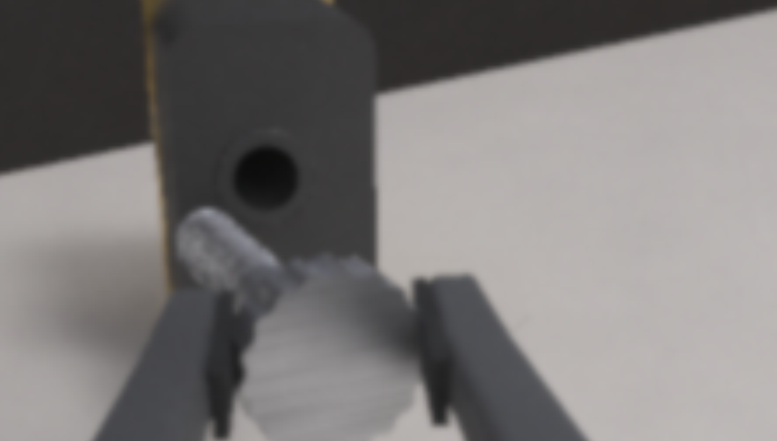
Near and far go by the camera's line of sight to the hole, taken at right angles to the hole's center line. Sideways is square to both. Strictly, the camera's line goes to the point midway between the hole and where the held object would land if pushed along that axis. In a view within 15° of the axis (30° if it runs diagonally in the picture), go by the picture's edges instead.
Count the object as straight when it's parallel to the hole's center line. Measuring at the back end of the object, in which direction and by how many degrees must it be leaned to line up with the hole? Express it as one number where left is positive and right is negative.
+9.9°
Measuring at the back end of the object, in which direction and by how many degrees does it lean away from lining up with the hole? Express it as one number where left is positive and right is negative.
-9.9°
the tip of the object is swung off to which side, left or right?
left
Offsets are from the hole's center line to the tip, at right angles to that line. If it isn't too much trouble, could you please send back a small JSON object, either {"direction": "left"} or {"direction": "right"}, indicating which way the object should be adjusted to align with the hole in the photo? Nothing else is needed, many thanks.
{"direction": "right"}
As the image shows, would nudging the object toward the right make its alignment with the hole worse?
No
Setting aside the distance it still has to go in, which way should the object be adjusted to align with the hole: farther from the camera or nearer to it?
Nearer
